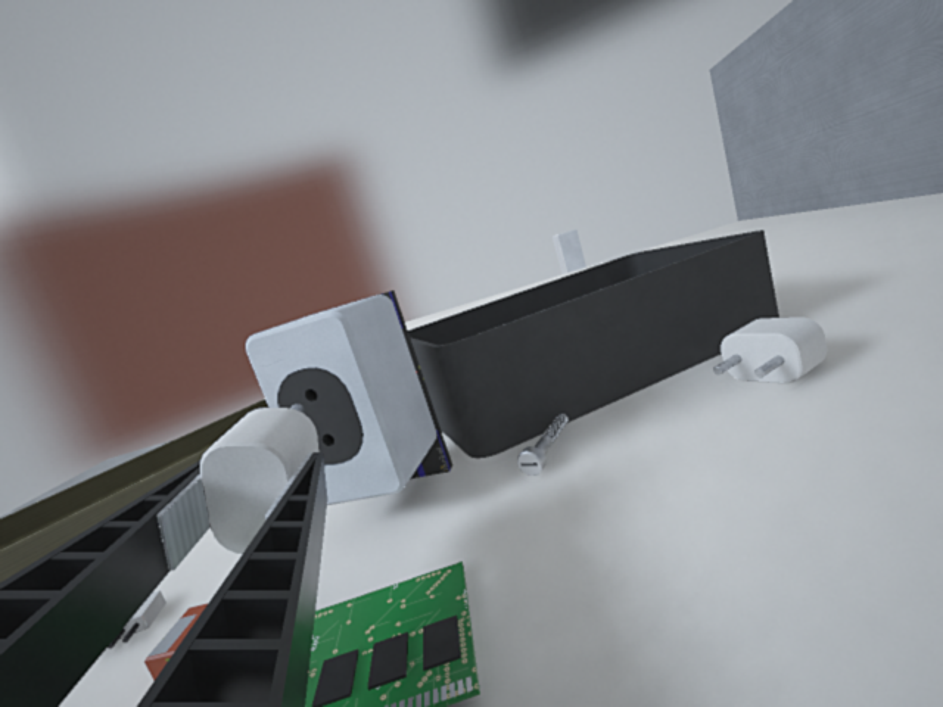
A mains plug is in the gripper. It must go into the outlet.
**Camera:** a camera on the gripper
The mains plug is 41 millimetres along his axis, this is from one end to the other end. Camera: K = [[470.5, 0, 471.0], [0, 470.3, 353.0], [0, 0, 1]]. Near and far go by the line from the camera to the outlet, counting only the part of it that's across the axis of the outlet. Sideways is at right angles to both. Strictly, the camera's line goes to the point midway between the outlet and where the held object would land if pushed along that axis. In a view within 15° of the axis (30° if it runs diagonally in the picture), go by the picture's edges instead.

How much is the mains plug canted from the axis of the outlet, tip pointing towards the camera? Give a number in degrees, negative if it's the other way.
-9

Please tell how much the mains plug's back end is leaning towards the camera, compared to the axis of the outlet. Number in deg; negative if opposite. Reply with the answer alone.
9

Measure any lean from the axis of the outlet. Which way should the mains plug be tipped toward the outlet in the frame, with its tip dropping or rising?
dropping

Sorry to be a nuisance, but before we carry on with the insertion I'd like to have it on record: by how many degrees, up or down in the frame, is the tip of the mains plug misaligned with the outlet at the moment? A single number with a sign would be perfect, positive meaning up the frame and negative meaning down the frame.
+8°

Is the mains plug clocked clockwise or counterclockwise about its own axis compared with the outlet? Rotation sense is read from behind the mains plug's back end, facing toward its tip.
Clockwise
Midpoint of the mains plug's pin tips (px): (301, 434)
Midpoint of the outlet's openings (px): (319, 417)
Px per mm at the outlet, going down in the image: 2.6
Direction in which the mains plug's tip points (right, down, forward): [0.00, -0.28, 0.96]
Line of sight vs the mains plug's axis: 32°
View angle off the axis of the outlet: 37°
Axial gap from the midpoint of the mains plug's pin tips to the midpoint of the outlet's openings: 15 mm
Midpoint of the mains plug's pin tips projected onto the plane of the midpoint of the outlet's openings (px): (323, 417)
